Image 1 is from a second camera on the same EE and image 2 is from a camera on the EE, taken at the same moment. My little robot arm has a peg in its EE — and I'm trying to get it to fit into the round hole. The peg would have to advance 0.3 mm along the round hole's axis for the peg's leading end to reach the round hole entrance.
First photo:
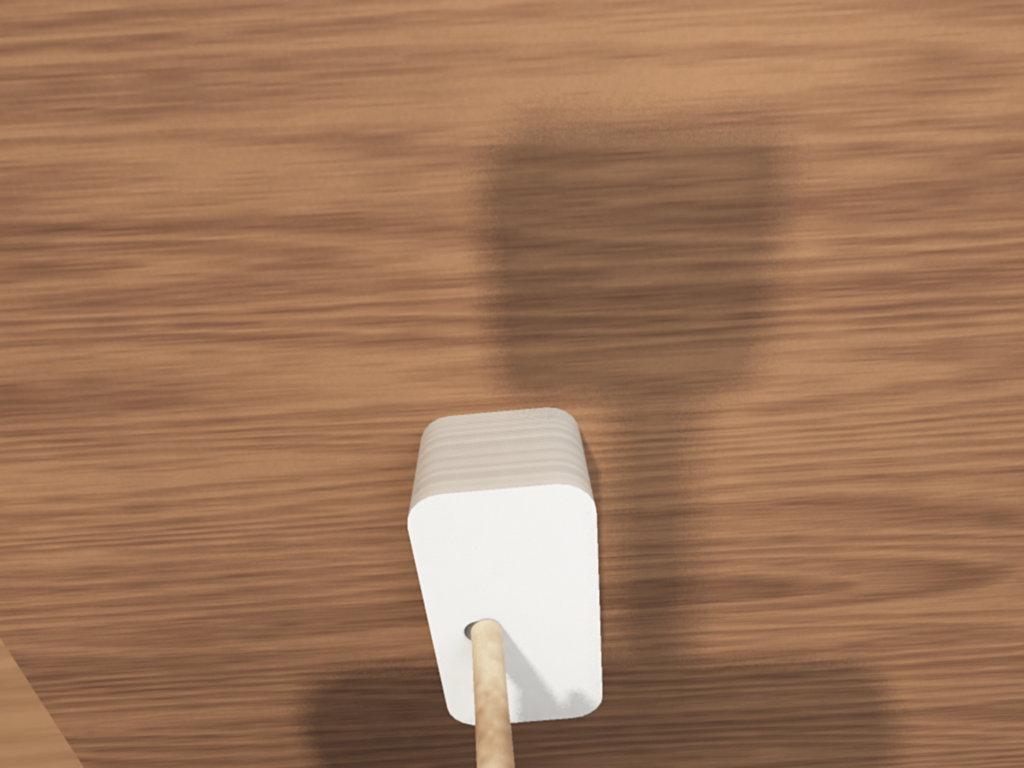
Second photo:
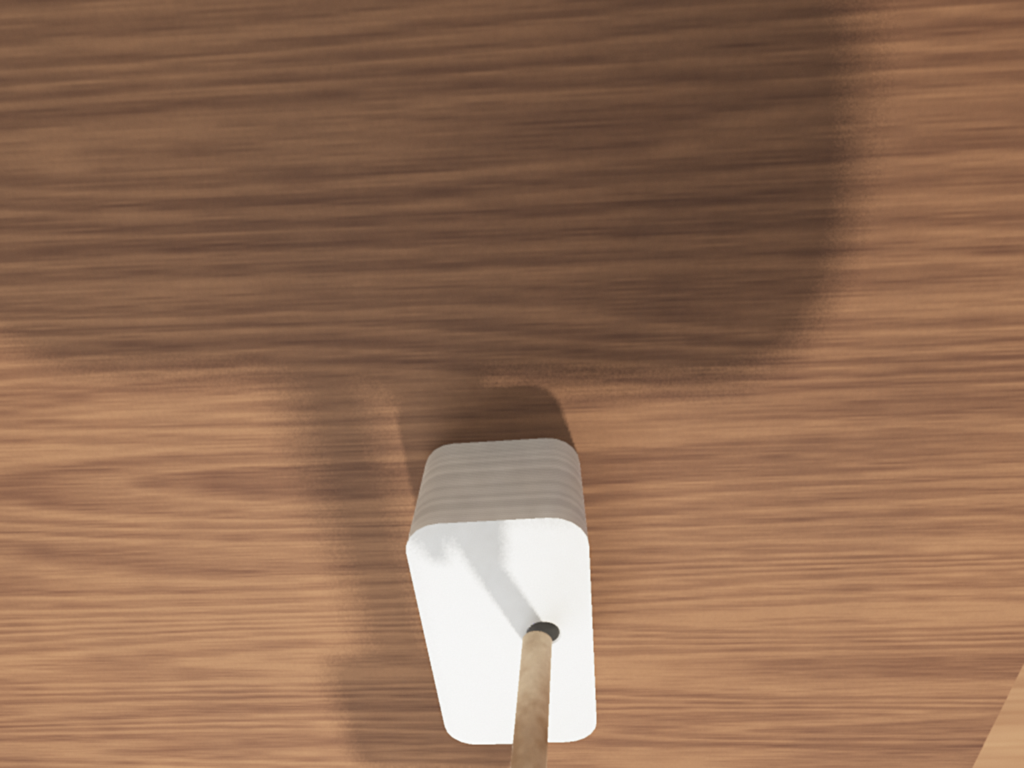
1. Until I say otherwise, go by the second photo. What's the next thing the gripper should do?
Swing the peg's rear end 4° right, pivoting on its leading end. Shift the peg 1.2 mm right and 1.3 mm towards the camera. Then slide it straight in.
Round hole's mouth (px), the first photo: (479, 633)
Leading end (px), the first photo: (486, 629)
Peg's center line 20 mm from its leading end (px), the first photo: (493, 739)
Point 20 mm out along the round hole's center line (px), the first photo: (477, 743)
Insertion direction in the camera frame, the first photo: [-0.03, -0.49, 0.87]
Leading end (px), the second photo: (537, 640)
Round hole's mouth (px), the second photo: (543, 633)
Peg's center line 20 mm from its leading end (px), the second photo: (529, 749)
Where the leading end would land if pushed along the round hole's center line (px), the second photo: (537, 638)
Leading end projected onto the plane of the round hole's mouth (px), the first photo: (486, 627)
